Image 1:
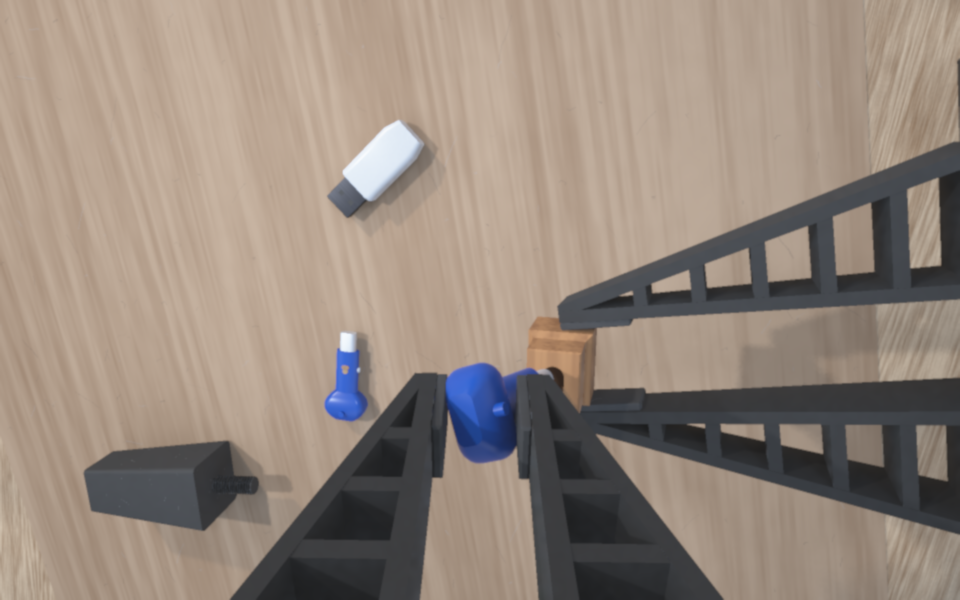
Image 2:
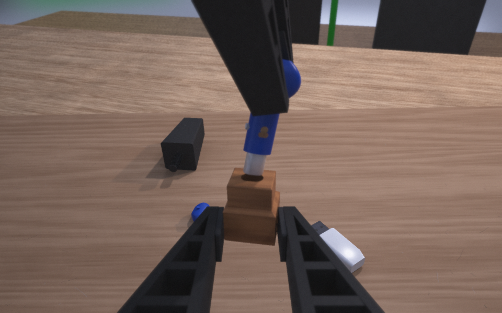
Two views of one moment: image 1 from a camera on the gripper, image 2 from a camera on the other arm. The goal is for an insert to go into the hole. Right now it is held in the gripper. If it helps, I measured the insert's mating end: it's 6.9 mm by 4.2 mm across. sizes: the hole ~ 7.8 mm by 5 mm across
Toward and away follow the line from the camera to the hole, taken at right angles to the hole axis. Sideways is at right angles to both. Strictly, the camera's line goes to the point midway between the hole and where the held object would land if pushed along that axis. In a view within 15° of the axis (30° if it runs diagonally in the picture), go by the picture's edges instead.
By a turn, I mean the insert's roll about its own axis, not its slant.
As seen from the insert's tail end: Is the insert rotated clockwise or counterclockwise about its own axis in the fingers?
counterclockwise

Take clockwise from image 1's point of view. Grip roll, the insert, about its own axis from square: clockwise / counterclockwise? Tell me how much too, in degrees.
18° counterclockwise
